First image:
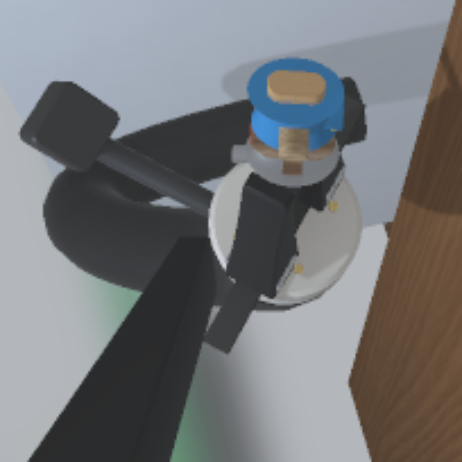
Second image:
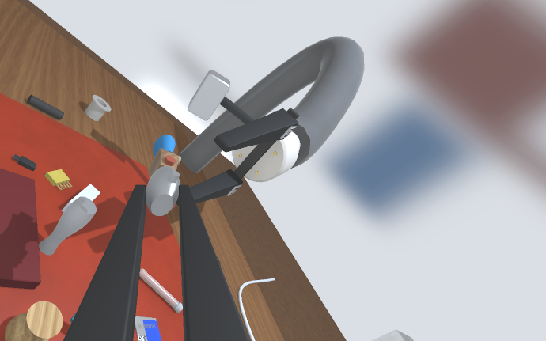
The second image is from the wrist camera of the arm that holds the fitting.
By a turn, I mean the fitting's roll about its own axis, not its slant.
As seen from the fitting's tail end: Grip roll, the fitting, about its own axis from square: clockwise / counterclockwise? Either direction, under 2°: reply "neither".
clockwise

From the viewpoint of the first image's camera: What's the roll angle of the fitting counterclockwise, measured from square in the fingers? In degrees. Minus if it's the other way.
26

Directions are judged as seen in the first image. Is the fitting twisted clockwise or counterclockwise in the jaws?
counterclockwise

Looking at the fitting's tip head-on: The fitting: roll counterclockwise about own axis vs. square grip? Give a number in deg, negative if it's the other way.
26
